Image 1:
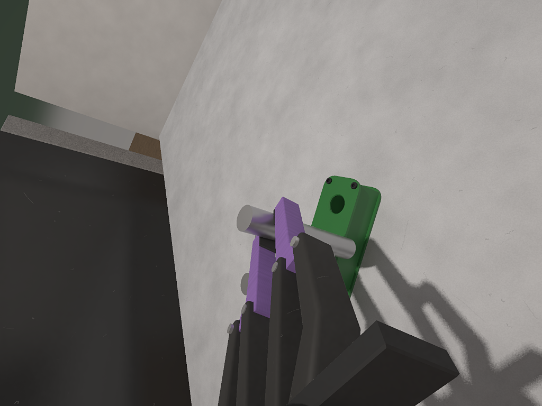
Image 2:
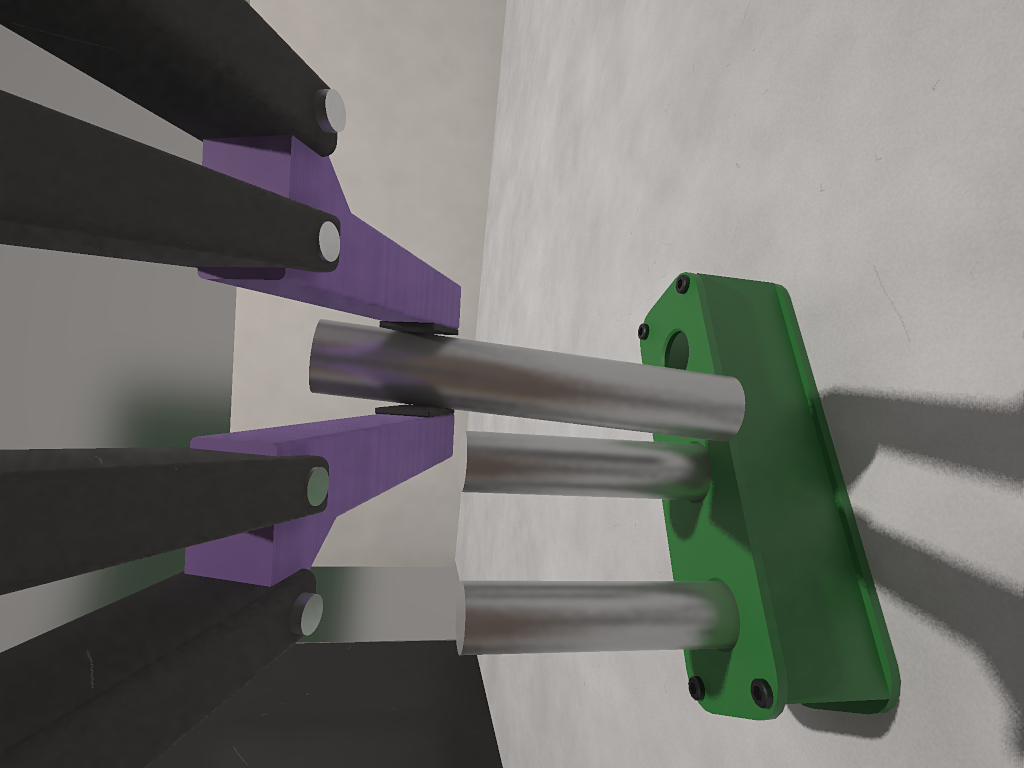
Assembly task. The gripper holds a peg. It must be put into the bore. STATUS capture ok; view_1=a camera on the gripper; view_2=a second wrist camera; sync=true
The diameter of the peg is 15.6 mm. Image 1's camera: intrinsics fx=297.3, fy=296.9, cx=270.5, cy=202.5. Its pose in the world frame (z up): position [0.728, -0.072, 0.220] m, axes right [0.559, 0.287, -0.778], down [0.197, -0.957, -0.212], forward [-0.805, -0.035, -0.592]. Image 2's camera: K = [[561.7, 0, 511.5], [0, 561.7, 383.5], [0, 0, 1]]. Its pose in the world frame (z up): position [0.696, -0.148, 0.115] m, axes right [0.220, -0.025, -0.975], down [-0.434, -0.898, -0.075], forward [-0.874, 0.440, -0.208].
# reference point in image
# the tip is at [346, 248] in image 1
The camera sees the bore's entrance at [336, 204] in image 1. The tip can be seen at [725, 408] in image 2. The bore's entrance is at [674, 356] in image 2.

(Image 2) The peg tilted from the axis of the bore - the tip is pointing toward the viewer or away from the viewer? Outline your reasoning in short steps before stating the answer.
Tip at [725, 408]
50 mm back along its center line: [520, 382]
If it were straight, that would be at [521, 393]
The difference has a component of 2.1 px away from the viewer
At about 1.03 px/mm, that's 2.1 / 1.03 = 2.0 mm
Its back end leans asin(2.0 / 50) = 2° that way, so its tip points toward the viewer
Answer: Toward
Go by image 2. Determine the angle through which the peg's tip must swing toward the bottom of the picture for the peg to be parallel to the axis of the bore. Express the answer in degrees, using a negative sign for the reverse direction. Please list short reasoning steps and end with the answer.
Tip at [725, 408]
50 mm back along its center line: [520, 382]
If it were straight, that would be at [521, 393]
The difference has a component of 11.1 px toward the top of the picture
At about 4.53 px/mm, that's 11.1 / 4.53 = 2.5 mm
Its back end leans asin(2.5 / 50) = 3° that way, so its tip points toward the bottom of the picture
Answer: -3
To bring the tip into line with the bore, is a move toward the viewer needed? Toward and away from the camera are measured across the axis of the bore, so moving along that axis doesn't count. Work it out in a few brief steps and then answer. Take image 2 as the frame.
Image 2: tip at [725, 408], bore at [674, 356]
Image 1: tip at [346, 248], bore at [336, 204]
Let g be the gap along the axis, d the offset away from image 2's camera, and s the offset downward in image 2
s ≈ 12.8 mm
In image 2 it looks -13.1 mm out along the axis: 0.88 g + 0.47 d - 0.02 s = -13.1
In image 1 it looks 29.1 mm across the axis (down is positive): -0.45 d + 0.89 s = 29.1
Solving: g = 6.4 mm, d = -39.4 mm
Answer: No
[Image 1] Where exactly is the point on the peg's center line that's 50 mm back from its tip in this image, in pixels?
[299, 234]
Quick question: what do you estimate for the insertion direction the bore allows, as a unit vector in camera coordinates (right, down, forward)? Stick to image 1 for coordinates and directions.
[0.78, 0.21, 0.59]
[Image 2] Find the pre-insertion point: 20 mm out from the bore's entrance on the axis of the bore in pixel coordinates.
[613, 350]
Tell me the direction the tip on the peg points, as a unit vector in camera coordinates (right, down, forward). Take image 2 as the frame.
[0.98, 0.13, 0.17]
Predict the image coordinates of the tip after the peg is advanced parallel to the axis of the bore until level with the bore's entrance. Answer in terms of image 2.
[749, 410]
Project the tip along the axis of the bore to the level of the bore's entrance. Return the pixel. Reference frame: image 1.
[352, 249]
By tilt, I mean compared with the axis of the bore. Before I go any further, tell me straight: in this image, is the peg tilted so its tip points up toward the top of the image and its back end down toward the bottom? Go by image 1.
No
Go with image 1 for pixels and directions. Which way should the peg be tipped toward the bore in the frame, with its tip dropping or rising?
rising
